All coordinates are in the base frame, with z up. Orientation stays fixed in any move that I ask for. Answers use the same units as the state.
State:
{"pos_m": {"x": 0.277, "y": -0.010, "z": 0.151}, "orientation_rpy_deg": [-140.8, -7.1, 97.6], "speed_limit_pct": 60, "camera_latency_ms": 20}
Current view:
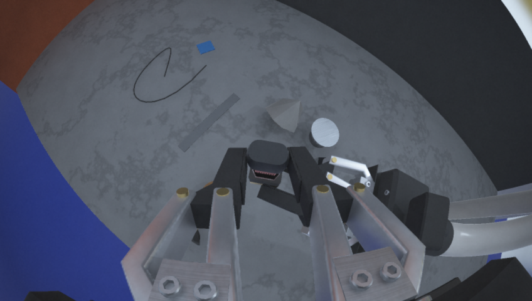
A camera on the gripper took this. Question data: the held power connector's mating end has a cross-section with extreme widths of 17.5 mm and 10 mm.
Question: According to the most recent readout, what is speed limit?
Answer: 60%
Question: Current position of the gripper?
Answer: {"x": 0.277, "y": -0.010, "z": 0.151}
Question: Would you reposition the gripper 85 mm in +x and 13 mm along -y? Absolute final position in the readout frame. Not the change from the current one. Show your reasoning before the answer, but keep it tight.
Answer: Now at {"x": 0.277, "y": -0.010, "z": 0.151}
Move by {"x": 0.085, "y": -0.013, "z": 0.000}
x: 0.277 + 0.085 = 0.362
y: -0.010 - 0.013 = -0.023
z: 0.151 + 0.000 = 0.151
So: {"x": 0.362, "y": -0.023, "z": 0.151}
